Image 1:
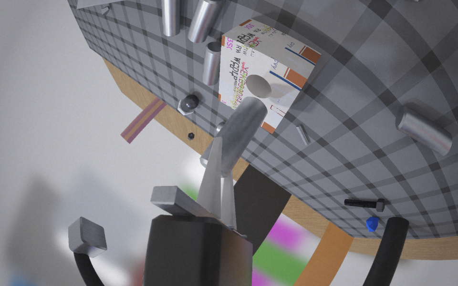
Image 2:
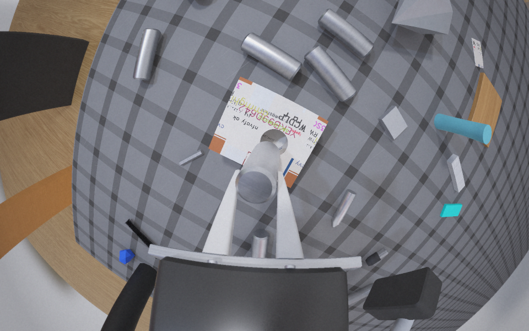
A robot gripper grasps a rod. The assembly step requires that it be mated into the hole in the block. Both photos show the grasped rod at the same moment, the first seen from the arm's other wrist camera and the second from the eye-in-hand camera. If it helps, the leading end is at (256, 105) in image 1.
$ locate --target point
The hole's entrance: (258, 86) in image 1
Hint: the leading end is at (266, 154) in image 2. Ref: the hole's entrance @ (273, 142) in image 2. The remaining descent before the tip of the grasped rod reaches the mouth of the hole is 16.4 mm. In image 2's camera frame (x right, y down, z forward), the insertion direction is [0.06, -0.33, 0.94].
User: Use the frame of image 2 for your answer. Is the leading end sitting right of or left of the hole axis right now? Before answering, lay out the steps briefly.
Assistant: Leading end at (266, 154), hole at (273, 142)
Gap along the axis ≈ 16.4 mm
Pushed straight in, it lands at (267, 149)
Its miss has a component of 6.7 px left
Scale that way ≈ 1.12 px/mm
Offset = 6.7 / 1.12 = 6.0 mm
Answer: Left
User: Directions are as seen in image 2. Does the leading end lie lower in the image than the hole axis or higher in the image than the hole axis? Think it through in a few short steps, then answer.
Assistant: Leading end at (266, 154), hole at (273, 142)
Gap along the axis ≈ 16.4 mm
Pushed straight in, it lands at (267, 149)
Its miss has a component of 6.6 px down in the image
Scale that way ≈ 1.09 px/mm
Offset = 6.6 / 1.09 = 6.1 mm
Answer: Lower
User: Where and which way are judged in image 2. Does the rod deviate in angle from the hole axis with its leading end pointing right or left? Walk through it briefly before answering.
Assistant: Leading end at (266, 154)
50 mm back along its center line: (258, 178)
If it were straight, that would be at (262, 176)
The difference has a component of 4.8 px left
At about 1.7 px/mm, that's 4.8 / 1.7 = 2.8 mm
Its back end leans asin(2.8 / 50) = 3° that way, so its leading end points right
Answer: Right
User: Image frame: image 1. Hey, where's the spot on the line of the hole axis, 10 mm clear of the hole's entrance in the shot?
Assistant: (252, 93)
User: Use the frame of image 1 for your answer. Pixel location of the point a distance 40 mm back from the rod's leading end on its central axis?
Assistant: (229, 144)
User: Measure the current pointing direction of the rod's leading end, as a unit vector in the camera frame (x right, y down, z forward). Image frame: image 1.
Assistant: [0.54, -0.78, 0.32]
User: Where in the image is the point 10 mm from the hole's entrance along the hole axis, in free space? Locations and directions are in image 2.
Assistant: (273, 145)
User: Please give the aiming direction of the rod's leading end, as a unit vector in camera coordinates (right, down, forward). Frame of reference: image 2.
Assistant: [0.11, -0.35, 0.93]
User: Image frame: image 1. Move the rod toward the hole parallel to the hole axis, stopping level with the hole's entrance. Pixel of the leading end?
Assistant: (265, 93)
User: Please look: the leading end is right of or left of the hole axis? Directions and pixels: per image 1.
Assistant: Right
